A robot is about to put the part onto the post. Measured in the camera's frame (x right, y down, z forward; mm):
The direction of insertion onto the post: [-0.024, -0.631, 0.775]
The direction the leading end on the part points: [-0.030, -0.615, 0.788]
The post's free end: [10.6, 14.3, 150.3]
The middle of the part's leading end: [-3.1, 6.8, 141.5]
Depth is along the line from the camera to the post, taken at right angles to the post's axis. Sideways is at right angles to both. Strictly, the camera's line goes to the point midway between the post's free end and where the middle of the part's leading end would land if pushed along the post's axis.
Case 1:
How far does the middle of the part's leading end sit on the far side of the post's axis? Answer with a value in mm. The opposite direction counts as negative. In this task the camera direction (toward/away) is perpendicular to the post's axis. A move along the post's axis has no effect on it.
-12
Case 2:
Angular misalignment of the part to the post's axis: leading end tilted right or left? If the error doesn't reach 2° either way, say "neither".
neither
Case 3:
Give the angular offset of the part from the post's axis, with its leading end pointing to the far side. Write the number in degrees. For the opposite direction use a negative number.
1.2
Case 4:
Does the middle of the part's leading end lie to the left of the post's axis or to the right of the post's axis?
left
